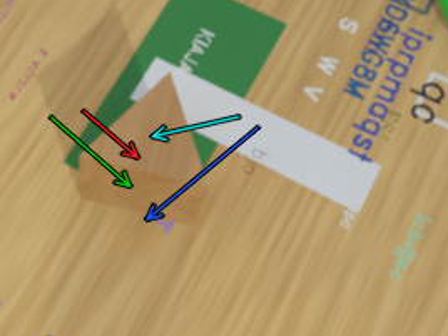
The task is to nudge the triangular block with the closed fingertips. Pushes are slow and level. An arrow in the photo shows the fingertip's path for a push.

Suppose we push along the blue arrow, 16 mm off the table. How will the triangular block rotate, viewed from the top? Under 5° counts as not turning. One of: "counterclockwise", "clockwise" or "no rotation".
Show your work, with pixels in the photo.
The push goes from (258, 127) to (147, 218).
In the photo, it goes mostly left.
The center of mass is at (148, 160). Projected to the push's height, it's at (147, 165).
The push's line passes below the center of mass.
Pushing left, below the center of mass, turns it clockwise.
Answer: clockwise
